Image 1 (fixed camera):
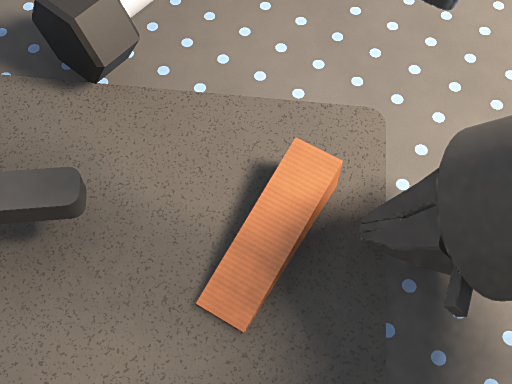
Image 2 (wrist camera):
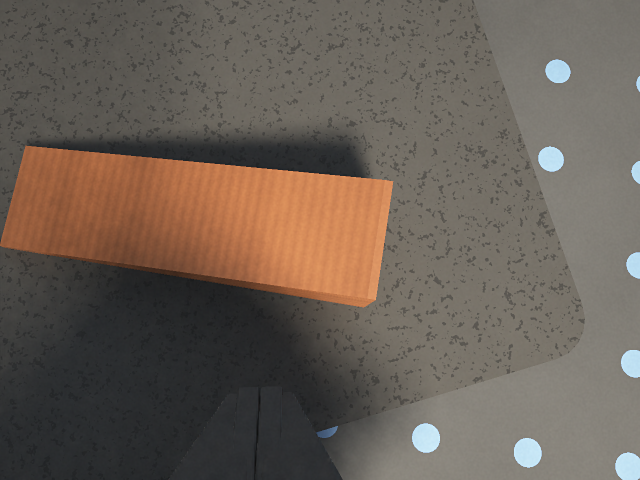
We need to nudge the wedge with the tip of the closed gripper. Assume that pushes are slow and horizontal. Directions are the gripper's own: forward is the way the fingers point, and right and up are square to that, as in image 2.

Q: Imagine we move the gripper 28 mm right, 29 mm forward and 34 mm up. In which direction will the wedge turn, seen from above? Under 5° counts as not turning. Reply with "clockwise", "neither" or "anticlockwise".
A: anticlockwise
